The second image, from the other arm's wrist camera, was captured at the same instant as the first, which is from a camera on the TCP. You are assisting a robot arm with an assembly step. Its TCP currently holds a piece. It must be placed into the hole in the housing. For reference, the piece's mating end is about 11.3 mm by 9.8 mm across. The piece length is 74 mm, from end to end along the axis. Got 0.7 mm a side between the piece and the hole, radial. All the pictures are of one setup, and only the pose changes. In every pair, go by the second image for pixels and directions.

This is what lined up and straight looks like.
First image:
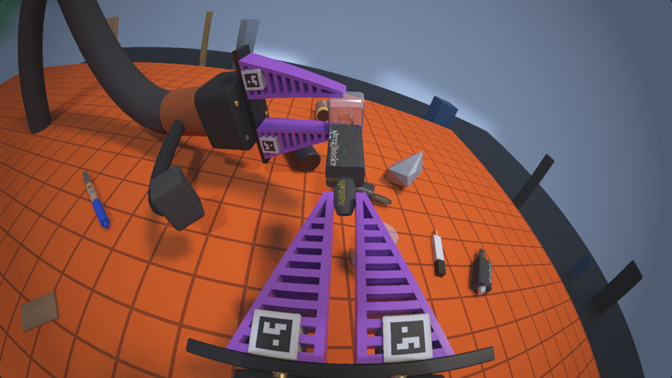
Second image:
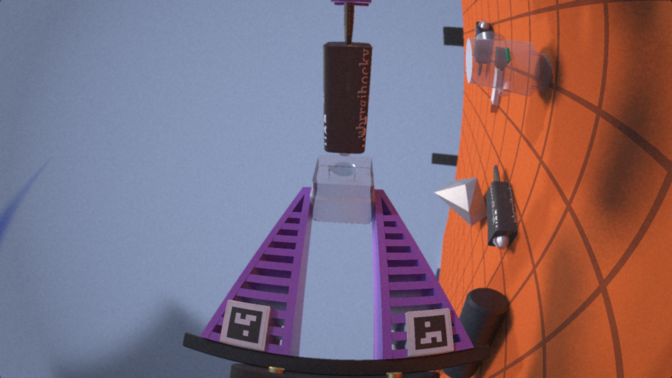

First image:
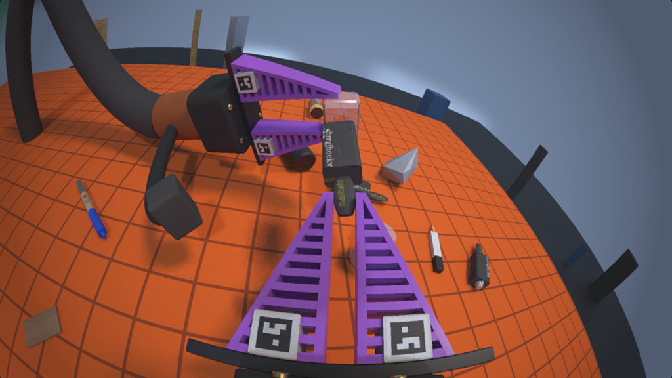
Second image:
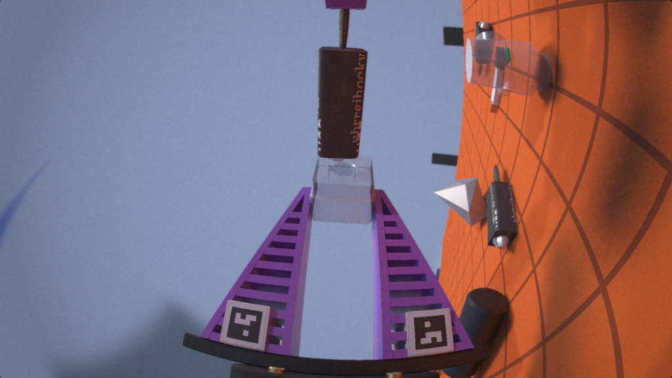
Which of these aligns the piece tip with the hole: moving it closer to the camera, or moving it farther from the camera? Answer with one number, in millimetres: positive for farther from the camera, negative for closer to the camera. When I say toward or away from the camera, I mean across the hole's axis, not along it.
2
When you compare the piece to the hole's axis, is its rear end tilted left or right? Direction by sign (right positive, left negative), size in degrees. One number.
2
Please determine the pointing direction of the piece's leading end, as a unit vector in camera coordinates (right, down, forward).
[-0.04, 0.79, 0.61]
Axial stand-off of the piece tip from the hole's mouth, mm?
7 mm

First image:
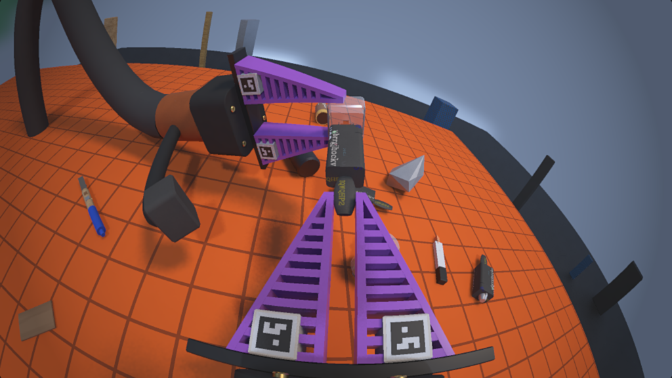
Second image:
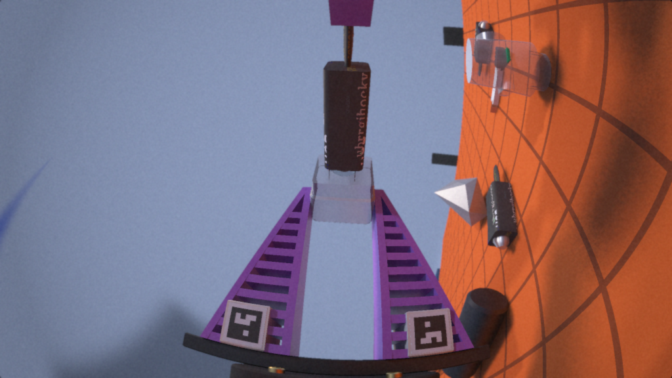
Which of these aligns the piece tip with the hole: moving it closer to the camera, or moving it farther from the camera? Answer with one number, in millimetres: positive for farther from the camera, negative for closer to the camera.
0
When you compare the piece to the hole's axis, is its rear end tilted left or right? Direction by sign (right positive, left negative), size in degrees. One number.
0
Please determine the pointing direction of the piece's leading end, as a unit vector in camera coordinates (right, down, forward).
[-0.01, 0.77, 0.64]
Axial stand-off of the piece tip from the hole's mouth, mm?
0 mm

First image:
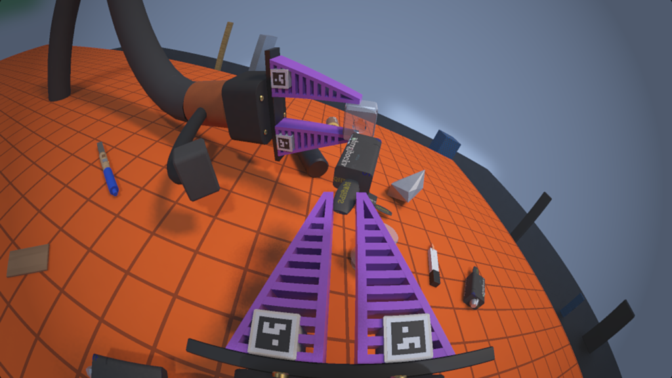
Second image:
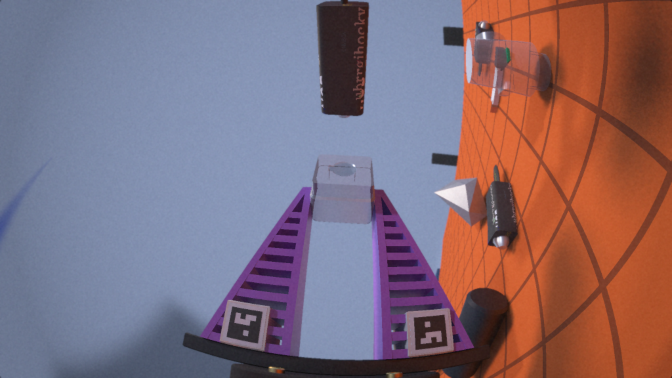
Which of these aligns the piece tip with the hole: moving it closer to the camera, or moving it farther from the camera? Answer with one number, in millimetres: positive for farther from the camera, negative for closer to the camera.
-6
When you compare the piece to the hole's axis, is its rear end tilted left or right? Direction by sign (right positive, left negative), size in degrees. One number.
-1
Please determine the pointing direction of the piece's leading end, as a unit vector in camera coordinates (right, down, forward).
[0.01, 0.65, 0.76]
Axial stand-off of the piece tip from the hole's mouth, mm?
25 mm

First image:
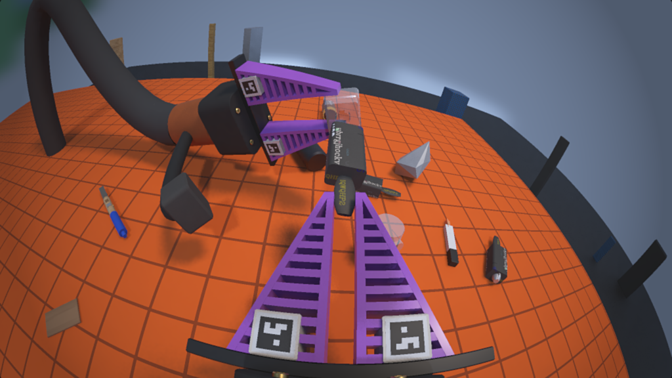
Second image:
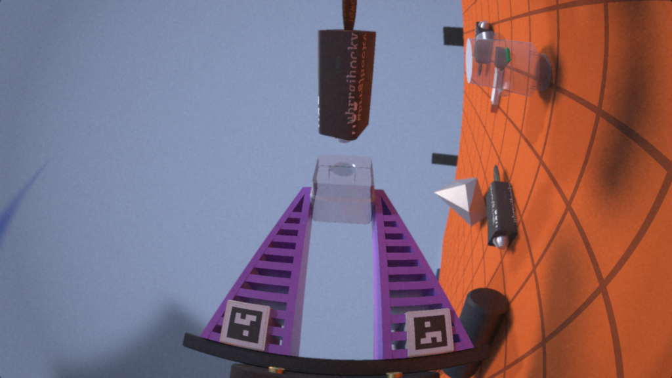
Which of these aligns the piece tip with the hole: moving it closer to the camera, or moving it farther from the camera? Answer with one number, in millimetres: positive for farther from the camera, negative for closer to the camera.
-3
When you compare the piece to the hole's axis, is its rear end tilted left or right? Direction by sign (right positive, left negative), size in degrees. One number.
1
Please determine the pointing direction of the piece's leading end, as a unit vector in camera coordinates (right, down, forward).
[-0.02, 0.77, 0.64]
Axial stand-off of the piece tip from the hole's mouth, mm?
14 mm
